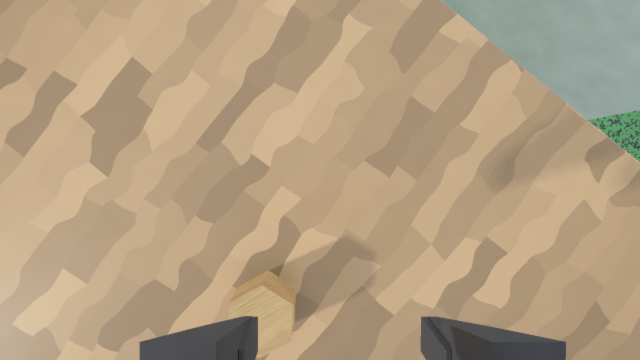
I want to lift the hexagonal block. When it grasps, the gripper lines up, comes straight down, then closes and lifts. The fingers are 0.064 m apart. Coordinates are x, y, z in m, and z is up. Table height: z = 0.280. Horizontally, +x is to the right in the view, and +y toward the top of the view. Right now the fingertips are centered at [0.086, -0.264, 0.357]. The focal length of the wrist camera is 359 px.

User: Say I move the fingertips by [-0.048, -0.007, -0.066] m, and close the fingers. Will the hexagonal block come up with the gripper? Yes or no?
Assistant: Yes

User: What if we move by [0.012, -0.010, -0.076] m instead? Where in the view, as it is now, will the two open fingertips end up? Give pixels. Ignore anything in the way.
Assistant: [297, 294] and [402, 294]

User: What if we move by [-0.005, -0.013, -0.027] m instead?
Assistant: [256, 334] and [392, 334]
